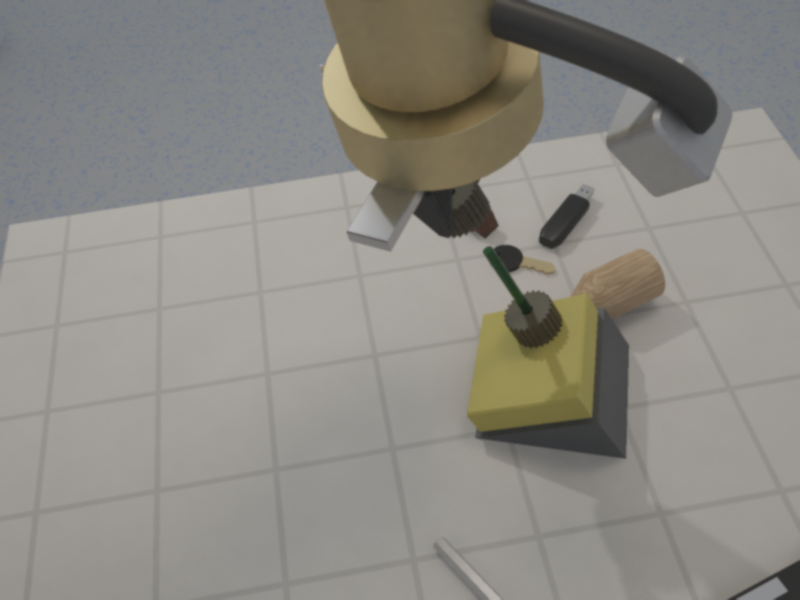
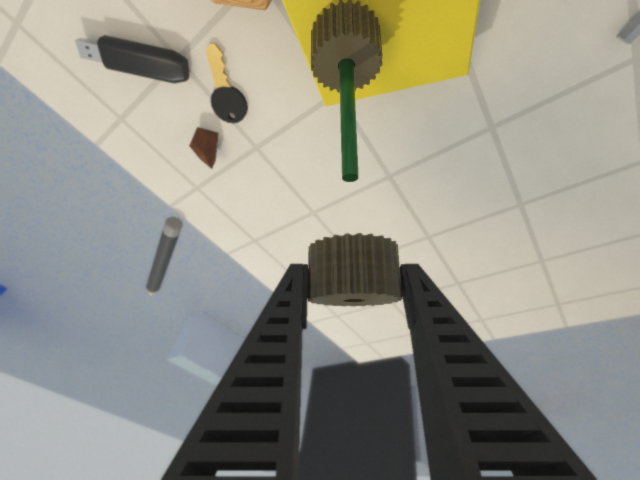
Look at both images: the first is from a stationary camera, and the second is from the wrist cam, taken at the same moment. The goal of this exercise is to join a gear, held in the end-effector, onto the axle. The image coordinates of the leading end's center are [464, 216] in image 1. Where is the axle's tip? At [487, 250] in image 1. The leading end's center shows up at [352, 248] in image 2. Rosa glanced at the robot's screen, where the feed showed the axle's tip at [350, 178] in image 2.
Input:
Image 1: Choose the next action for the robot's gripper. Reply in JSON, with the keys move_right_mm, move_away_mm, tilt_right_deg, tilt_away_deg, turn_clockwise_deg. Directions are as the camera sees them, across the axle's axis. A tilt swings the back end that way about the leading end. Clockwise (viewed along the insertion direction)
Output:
{"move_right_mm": 0.2, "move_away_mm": -0.3, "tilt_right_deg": 0, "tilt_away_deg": 0, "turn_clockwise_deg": 0}
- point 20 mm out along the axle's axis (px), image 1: [468, 220]
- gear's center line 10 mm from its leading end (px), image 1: [454, 201]
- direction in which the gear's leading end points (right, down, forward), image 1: [0.49, 0.62, 0.61]
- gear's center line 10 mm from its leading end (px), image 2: [353, 282]
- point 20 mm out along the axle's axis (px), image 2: [352, 239]
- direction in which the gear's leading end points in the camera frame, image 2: [0.00, -0.95, 0.32]
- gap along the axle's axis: 22.5 mm
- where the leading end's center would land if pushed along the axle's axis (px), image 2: [350, 178]
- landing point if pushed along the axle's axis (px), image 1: [486, 250]
